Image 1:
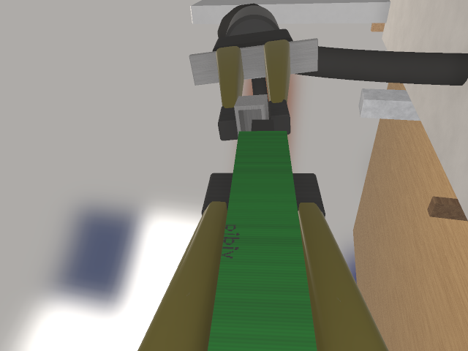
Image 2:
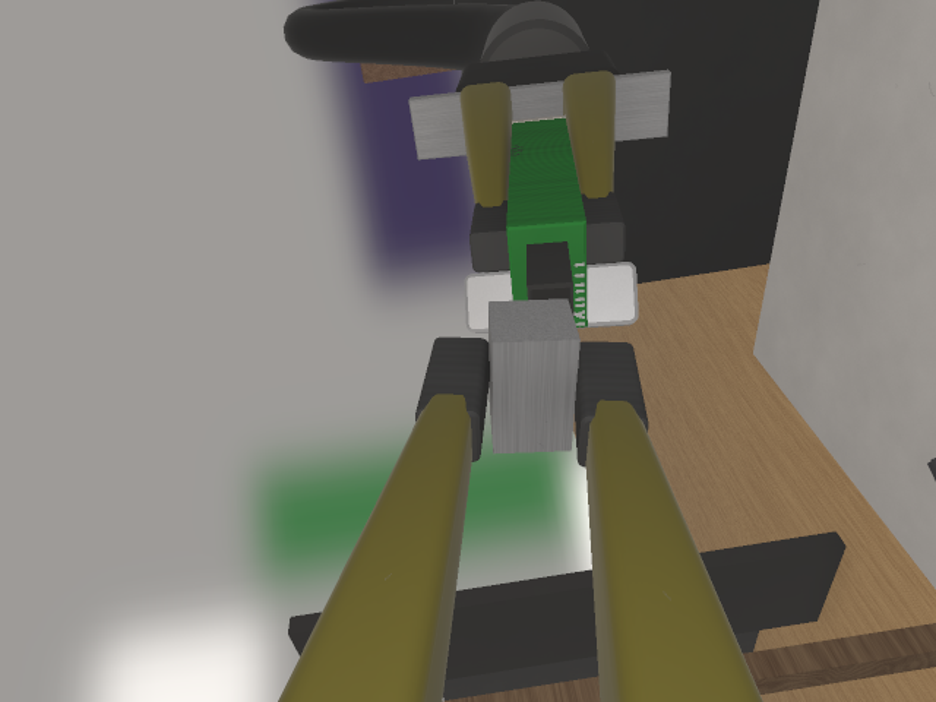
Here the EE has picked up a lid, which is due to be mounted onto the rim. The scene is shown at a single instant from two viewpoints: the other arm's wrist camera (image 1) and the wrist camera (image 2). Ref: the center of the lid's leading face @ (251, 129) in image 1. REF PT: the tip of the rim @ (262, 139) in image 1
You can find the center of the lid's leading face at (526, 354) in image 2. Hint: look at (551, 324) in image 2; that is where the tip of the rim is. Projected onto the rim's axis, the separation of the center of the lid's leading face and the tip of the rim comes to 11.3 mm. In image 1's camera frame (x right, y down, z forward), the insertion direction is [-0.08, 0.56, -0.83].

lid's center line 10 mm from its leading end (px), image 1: (254, 120)
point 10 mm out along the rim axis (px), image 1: (262, 128)
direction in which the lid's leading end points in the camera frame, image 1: [-0.17, 0.56, -0.81]
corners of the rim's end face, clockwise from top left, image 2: (526, 285), (572, 282), (575, 360), (532, 363)
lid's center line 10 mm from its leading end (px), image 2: (532, 390)
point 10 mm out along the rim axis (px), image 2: (553, 354)
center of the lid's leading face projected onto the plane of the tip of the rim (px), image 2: (526, 320)
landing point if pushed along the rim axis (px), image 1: (250, 142)

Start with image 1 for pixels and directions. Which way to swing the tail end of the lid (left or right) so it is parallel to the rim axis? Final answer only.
left

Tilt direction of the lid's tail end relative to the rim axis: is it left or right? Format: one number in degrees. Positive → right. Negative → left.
5

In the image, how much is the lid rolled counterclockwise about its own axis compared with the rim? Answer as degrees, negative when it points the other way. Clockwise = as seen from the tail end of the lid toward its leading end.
-5

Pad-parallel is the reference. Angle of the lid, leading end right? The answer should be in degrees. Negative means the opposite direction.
-7

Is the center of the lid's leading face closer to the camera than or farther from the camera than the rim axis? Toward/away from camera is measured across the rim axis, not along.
farther

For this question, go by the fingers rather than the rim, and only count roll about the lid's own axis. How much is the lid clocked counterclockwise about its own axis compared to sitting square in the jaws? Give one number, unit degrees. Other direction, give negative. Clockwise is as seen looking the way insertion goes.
0

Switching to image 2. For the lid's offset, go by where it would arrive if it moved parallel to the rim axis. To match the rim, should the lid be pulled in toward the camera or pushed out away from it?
Pushed out

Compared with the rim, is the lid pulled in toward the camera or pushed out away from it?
Pulled in
